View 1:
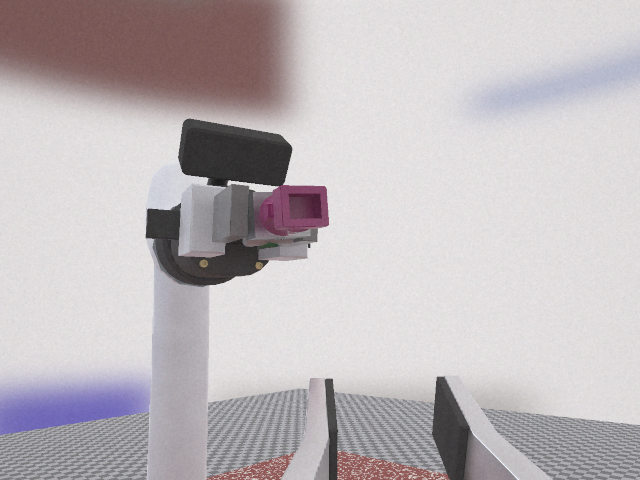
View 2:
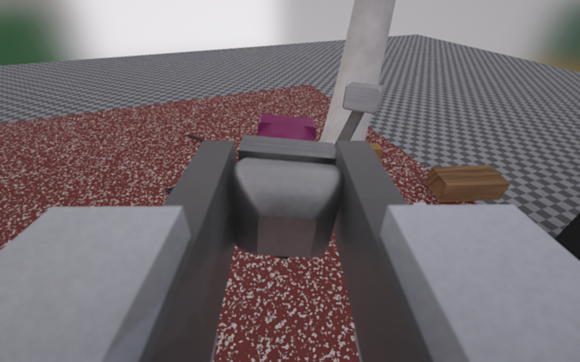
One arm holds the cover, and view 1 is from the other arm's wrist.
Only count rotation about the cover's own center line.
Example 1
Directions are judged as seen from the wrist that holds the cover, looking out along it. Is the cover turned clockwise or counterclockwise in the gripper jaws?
clockwise
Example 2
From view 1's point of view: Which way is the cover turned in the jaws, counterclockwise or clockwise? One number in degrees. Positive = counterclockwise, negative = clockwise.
6
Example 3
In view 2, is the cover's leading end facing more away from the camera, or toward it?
away
